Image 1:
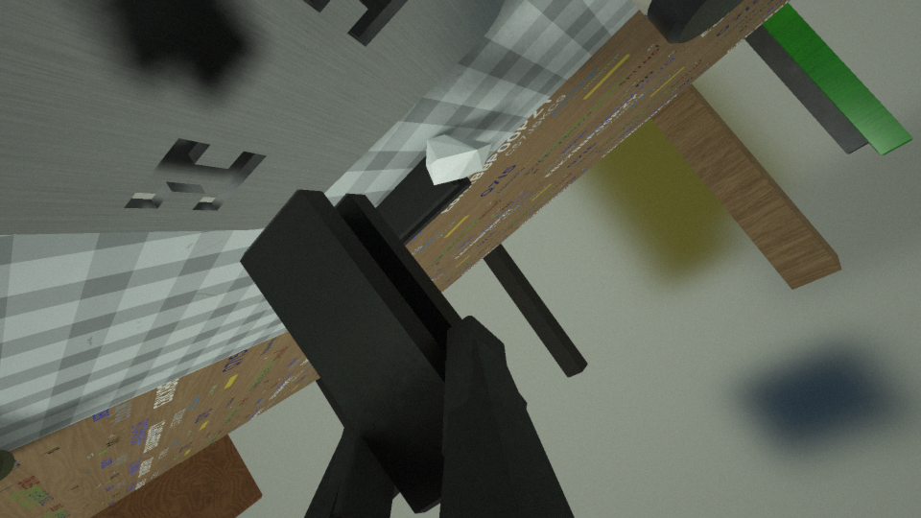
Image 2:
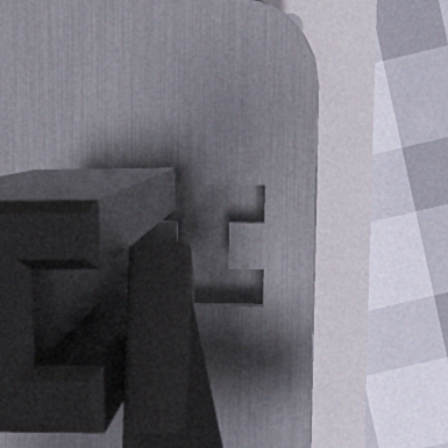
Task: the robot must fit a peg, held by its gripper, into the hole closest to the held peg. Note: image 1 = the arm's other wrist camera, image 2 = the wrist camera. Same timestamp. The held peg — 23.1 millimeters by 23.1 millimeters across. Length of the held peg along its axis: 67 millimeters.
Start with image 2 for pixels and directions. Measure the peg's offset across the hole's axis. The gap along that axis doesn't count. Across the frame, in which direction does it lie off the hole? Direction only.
left

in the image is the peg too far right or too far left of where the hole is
too far left

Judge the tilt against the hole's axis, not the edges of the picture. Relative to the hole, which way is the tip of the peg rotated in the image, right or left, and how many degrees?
Right, 4 degrees

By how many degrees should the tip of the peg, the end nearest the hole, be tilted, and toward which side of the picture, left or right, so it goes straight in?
4° to the left

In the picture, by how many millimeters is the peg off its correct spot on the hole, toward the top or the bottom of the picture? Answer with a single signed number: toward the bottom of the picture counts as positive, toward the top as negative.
-4.6 mm

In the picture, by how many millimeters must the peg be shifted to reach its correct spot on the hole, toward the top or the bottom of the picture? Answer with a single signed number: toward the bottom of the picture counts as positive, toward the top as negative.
+4.6 mm

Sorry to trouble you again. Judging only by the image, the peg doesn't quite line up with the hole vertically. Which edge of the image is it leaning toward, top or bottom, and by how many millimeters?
Top, 4.6 mm
